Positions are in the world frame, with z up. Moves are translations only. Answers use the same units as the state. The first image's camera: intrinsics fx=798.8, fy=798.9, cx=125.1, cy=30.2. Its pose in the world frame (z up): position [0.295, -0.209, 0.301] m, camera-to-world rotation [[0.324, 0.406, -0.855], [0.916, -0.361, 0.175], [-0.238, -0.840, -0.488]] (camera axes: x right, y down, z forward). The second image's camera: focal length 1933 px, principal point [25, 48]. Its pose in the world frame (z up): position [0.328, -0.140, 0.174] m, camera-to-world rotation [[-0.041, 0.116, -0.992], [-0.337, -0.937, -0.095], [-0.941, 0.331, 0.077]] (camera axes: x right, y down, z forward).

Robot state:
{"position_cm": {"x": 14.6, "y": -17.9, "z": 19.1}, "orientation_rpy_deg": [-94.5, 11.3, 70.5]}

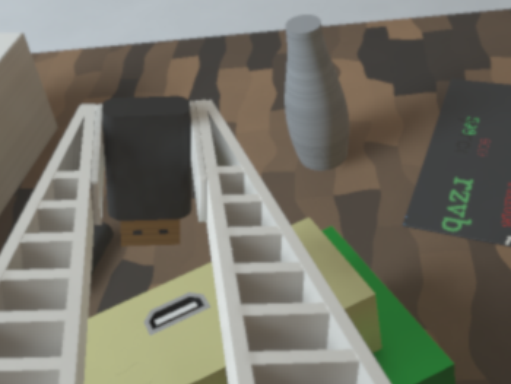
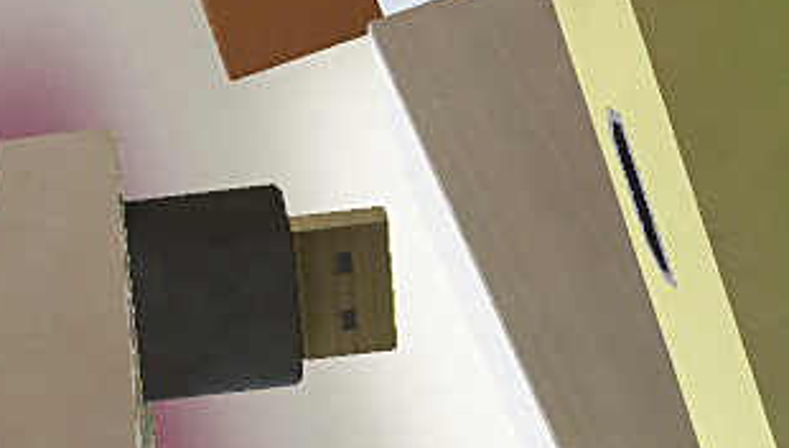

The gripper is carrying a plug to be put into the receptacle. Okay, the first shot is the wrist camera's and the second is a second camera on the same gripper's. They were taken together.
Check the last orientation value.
[-94.5, 11.3, 70.5]
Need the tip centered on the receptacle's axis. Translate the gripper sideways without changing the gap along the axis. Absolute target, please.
{"x": 14.9, "y": -17.9, "z": 19.1}
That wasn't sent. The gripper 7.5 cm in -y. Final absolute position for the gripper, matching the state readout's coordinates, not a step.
{"x": 14.6, "y": -25.4, "z": 19.1}
